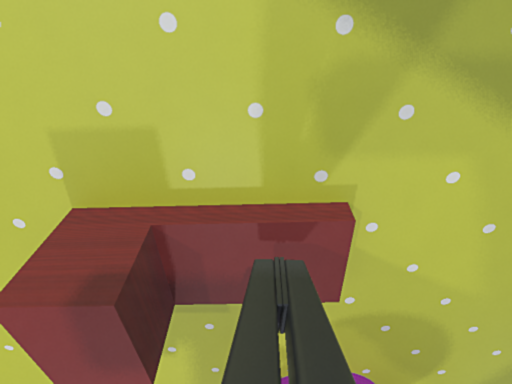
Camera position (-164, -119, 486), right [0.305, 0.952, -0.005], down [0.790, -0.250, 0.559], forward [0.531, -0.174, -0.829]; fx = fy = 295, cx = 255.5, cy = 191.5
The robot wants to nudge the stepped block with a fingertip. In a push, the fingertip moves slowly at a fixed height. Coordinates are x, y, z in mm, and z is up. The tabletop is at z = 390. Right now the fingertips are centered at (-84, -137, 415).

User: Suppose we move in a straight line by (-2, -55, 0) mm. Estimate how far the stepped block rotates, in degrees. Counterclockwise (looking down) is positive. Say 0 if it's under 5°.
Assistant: 0

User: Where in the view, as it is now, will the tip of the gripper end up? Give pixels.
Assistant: (138, 297)

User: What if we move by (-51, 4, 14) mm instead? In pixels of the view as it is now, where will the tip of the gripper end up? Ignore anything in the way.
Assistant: (236, 165)

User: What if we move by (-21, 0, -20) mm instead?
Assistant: (259, 193)

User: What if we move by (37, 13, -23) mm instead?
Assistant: (320, 278)

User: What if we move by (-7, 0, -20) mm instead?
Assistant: (269, 219)
